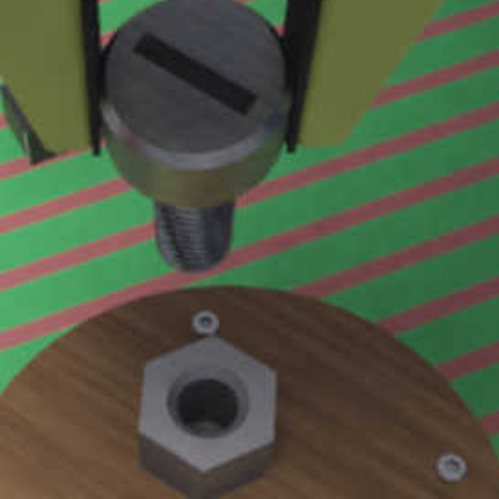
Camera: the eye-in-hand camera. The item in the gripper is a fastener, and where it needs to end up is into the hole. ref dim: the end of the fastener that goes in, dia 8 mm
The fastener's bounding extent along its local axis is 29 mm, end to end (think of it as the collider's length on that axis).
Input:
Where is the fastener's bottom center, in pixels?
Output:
[194, 240]
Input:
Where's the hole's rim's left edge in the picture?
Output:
[176, 398]
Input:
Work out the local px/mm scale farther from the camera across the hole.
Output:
6.3
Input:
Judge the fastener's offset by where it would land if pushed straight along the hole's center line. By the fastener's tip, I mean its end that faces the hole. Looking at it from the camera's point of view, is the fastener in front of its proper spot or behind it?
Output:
front
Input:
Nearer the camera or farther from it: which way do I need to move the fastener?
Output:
Farther from it.
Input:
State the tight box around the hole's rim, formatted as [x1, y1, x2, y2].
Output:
[176, 373, 239, 429]
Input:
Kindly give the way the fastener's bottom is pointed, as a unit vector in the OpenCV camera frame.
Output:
[0.06, 0.23, 0.97]
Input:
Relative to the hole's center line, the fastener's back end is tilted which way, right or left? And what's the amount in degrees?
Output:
1 degree left
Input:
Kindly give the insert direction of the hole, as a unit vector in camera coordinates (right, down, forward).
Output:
[0.02, 0.41, 0.91]
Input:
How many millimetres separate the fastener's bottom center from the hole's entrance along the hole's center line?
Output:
43 mm
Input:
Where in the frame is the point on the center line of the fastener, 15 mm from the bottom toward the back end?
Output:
[194, 168]
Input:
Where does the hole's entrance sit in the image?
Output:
[208, 401]
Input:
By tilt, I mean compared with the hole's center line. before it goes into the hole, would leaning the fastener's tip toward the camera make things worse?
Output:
no
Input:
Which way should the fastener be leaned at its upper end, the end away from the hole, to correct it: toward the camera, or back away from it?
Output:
Back away from it
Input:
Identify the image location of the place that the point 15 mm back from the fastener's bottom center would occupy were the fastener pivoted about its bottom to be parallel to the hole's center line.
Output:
[199, 141]
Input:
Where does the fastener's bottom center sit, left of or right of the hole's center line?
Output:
Left
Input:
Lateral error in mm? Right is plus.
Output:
-3 mm
